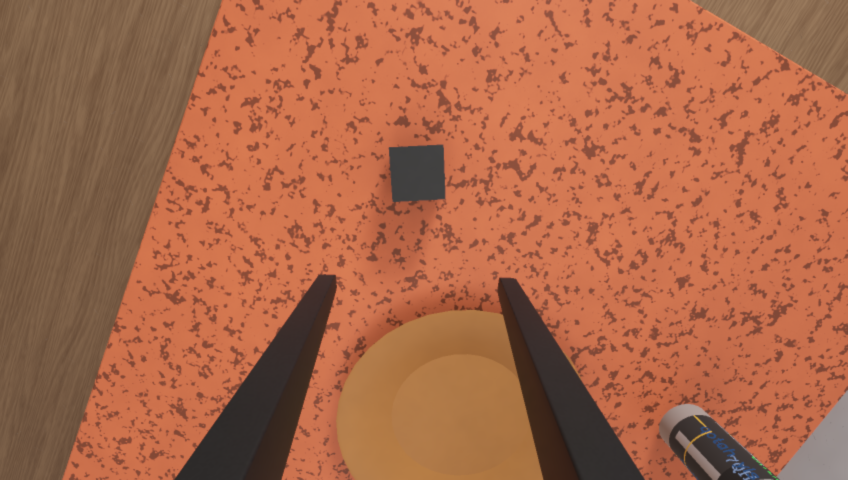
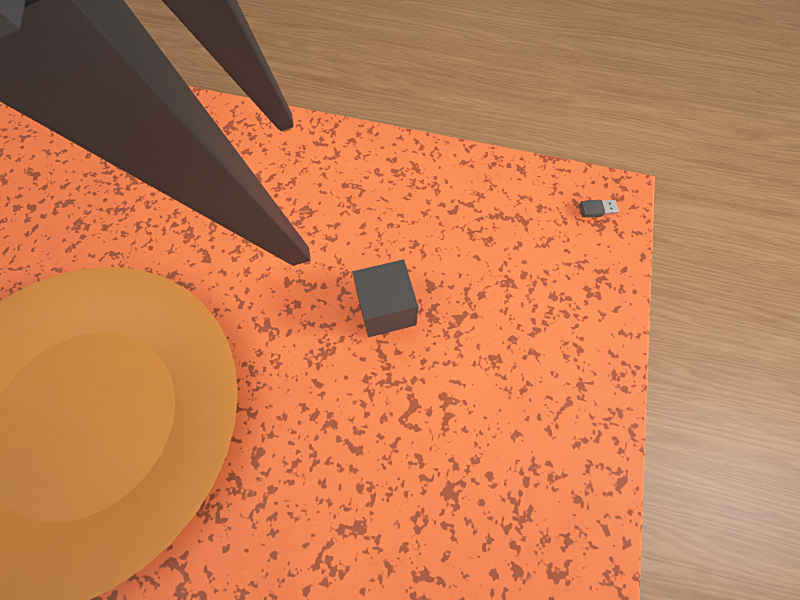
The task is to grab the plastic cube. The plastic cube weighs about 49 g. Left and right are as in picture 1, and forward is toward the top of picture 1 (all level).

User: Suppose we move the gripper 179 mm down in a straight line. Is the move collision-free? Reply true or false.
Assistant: false
